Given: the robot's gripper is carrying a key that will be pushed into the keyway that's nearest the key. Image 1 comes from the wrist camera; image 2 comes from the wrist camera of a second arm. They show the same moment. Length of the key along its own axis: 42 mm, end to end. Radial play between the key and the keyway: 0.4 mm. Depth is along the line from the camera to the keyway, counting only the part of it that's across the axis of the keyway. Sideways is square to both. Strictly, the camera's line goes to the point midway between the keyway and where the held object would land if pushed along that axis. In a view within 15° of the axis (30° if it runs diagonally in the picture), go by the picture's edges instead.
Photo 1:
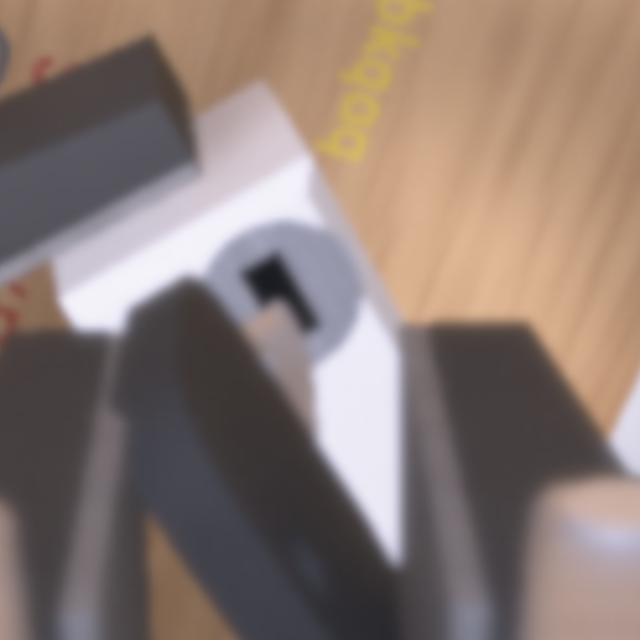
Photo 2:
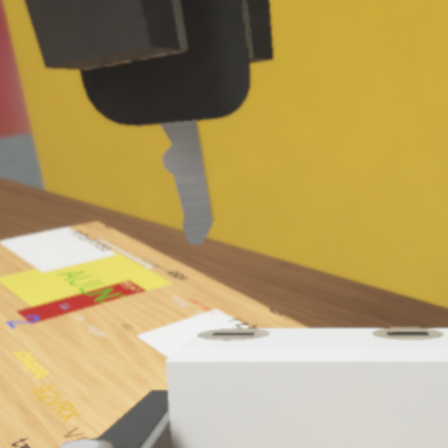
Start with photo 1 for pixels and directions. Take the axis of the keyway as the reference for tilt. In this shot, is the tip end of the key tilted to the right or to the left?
It's tilted to the right.
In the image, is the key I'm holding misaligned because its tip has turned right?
Yes
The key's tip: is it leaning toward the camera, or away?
away
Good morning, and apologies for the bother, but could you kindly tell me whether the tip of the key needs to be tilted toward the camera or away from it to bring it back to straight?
Toward
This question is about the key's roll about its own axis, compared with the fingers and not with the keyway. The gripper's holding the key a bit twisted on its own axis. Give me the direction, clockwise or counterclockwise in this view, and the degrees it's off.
Counterclockwise, 31°
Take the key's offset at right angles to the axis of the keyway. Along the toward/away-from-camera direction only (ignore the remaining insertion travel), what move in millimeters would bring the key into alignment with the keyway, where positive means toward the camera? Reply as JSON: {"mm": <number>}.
{"mm": -5}
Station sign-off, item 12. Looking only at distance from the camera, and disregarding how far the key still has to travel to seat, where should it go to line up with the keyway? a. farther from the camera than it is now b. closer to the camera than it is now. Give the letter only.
a
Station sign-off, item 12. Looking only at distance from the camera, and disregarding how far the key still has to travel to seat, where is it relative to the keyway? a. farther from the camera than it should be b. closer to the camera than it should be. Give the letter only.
b
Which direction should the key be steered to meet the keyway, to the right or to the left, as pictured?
It should be steered to the right.
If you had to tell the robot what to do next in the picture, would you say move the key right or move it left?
I'd say move it right.
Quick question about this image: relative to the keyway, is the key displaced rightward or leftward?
It's displaced leftward.
